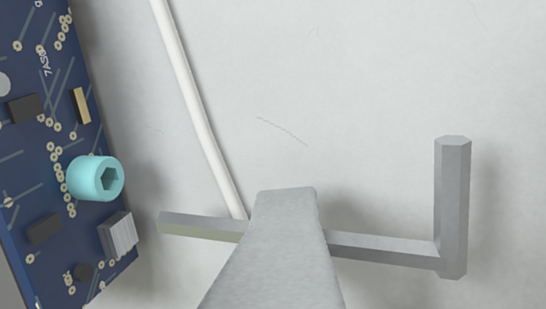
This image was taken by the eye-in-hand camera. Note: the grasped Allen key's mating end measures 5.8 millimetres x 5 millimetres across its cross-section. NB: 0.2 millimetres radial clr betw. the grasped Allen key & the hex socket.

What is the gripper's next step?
Swing the grasped Allen key's rear end 3 degrees away from the camera, pivoting on its tip. Move the grasped Allen key 9.2 mm up in the image and 5.2 mm towards the camera. Then push it straight in.
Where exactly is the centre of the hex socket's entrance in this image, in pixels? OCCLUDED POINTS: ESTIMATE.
(109, 179)
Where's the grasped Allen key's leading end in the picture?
(162, 221)
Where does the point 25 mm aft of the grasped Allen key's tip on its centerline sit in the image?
(256, 233)
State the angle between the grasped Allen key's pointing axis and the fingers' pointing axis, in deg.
67
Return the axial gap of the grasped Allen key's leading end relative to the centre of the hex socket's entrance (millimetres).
12.1
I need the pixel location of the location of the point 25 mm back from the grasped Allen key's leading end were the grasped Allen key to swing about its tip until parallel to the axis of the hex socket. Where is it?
(259, 230)
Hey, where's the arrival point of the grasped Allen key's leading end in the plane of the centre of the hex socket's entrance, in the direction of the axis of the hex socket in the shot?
(120, 218)
